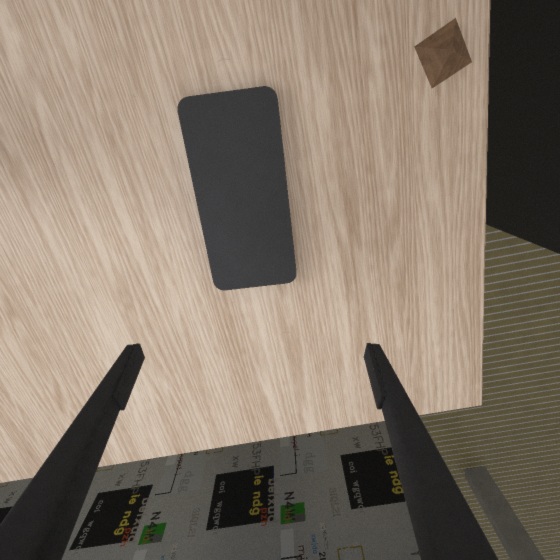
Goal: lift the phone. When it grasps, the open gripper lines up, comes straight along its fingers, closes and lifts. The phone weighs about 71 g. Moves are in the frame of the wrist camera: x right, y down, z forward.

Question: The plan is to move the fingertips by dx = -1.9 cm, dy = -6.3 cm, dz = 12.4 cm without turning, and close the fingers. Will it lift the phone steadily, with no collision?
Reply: Yes.

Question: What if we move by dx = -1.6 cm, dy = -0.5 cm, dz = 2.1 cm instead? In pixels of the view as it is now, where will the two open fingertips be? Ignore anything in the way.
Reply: [127, 331] and [322, 331]

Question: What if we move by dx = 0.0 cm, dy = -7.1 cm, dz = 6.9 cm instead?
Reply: [186, 217] and [338, 217]
